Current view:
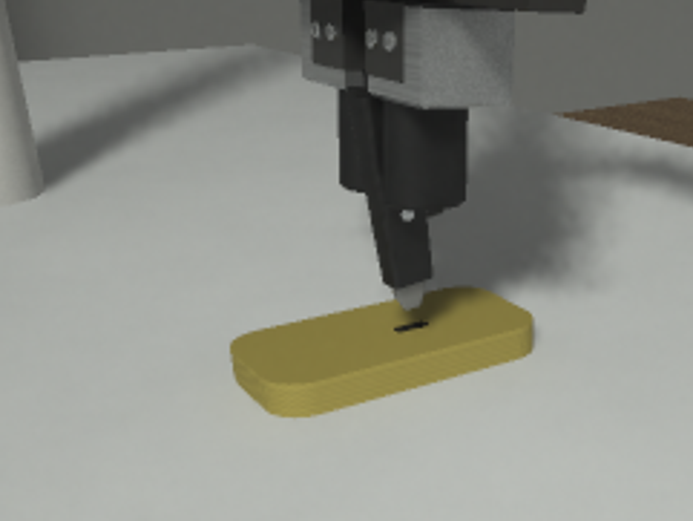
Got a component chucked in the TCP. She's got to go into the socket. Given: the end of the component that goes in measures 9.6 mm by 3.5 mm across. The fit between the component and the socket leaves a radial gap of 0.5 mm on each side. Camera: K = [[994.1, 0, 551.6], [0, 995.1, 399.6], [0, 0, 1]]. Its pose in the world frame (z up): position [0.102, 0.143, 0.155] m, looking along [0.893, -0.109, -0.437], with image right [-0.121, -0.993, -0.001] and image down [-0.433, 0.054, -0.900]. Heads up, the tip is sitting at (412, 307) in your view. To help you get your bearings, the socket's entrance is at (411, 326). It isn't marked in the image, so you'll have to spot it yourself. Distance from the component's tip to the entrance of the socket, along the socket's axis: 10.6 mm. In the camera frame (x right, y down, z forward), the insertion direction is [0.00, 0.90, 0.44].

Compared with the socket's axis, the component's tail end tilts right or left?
left
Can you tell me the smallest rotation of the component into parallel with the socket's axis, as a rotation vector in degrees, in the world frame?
[4, 3, 0]
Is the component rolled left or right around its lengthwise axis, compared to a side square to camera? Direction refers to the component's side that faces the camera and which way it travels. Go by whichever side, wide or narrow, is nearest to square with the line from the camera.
right
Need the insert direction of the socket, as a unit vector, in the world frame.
[0.00, 0.00, -1.00]
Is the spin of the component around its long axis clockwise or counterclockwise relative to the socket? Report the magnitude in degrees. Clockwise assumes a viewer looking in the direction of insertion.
Unclear from this view: probably between 6° clockwise and 32° counterclockwise. I'd look again from closer, or from another side.
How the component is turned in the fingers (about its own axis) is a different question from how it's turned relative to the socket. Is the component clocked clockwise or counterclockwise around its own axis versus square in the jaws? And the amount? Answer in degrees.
Unclear from this view: probably between 29° clockwise and 9° counterclockwise. A closer look or another angle would help.
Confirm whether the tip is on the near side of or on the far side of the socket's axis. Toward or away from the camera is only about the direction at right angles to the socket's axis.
near side
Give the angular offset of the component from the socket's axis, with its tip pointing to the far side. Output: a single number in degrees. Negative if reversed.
3
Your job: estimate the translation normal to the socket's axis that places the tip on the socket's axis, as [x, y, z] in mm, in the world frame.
[12.4, 1.0, 0.0]
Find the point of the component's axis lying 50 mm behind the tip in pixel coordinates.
(384, 121)
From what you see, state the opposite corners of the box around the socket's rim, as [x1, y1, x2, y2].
[393, 321, 428, 331]
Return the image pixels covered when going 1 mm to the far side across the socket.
1.3
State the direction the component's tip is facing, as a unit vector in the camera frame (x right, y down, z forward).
[0.07, 0.87, 0.49]
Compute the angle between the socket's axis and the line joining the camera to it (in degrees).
69°
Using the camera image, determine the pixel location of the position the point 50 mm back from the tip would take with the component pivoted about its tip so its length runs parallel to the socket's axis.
(399, 118)
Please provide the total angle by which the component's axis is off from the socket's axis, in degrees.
5°
